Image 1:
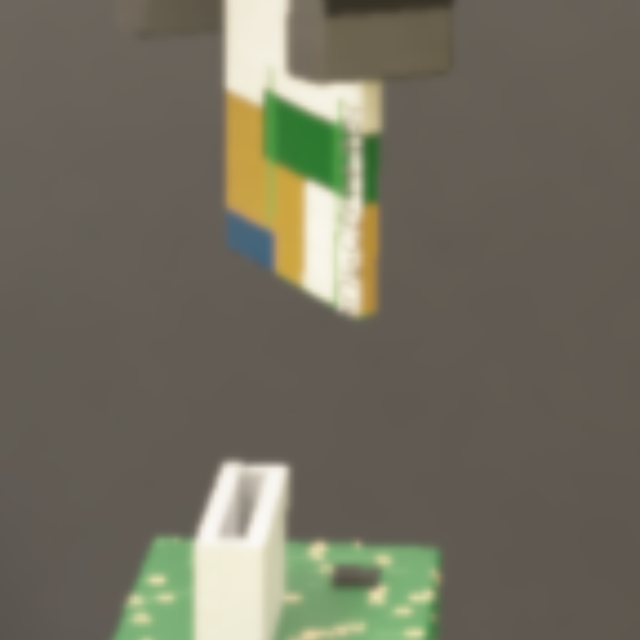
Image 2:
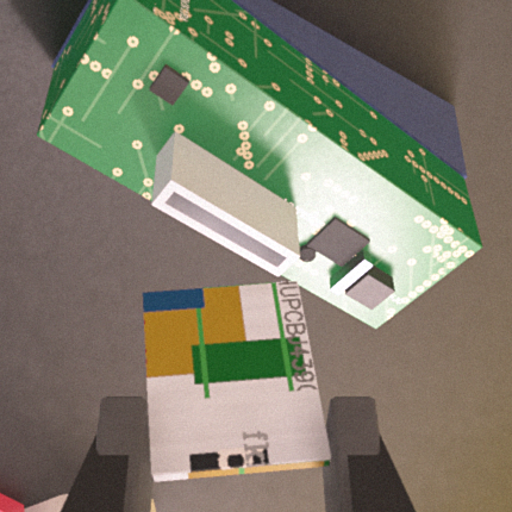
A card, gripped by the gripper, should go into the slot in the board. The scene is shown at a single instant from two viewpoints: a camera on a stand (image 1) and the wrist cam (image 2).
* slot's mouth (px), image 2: [228, 231]
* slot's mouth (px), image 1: [242, 504]
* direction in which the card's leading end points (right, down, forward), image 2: [-0.10, -0.85, 0.52]
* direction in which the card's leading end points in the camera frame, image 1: [-0.02, 0.90, 0.43]
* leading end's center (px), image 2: [220, 290]
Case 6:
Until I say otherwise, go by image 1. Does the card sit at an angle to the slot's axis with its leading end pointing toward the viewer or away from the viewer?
away
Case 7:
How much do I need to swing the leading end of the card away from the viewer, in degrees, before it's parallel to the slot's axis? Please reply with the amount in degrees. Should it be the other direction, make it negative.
-7
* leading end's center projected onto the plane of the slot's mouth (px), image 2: [222, 200]
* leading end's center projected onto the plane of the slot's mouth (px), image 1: [295, 492]
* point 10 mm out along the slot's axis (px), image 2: [227, 270]
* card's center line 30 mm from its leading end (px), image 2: [240, 457]
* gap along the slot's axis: 21.5 mm
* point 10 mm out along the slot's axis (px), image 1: [243, 405]
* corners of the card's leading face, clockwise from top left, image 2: [142, 291], [297, 279], [296, 288], [143, 300]
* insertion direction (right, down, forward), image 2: [0.00, -0.82, 0.58]
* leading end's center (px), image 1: [298, 280]
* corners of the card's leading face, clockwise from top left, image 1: [225, 246], [243, 243], [375, 315], [356, 319]
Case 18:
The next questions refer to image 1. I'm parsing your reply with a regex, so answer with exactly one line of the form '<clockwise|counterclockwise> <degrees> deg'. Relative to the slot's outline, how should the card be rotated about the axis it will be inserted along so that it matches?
clockwise 37 deg
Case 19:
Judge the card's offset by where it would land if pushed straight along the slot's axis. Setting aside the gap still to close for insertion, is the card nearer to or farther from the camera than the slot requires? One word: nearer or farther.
farther
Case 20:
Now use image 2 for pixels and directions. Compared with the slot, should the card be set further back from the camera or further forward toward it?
Further back
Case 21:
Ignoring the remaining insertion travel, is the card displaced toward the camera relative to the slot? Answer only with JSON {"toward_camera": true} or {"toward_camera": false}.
{"toward_camera": true}
